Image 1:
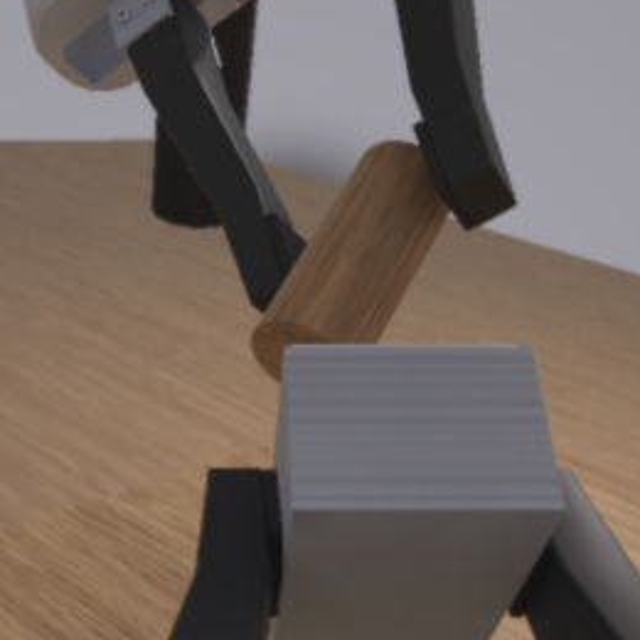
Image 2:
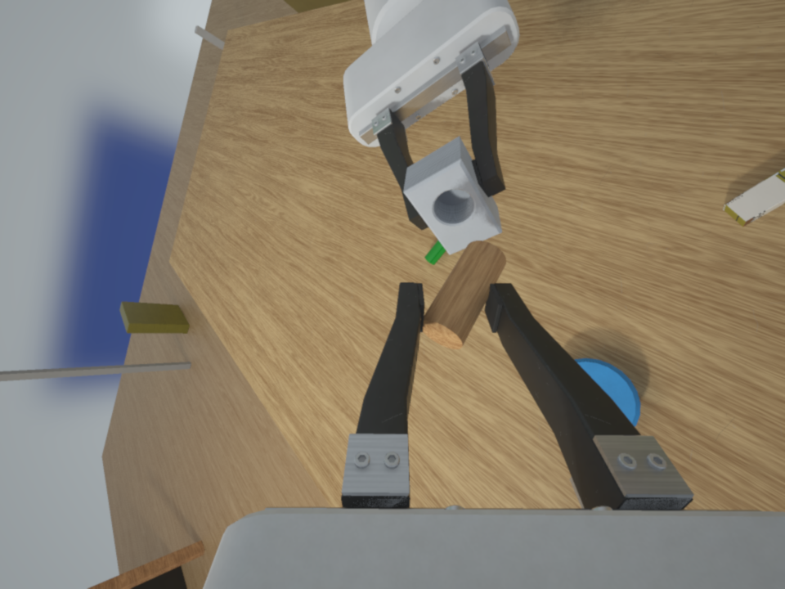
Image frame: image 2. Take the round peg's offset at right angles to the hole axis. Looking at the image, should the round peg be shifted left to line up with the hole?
Yes

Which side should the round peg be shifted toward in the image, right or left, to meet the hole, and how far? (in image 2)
Left, 16.1 mm

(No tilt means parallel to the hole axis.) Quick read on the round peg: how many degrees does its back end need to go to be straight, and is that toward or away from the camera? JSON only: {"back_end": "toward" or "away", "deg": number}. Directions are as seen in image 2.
{"back_end": "toward", "deg": 7}

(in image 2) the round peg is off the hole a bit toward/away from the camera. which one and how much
away, 13.2 mm

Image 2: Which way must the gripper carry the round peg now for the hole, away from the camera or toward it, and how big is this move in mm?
Toward the camera, 13.2 mm.

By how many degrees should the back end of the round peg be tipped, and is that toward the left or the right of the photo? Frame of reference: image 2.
28°, toward the right.
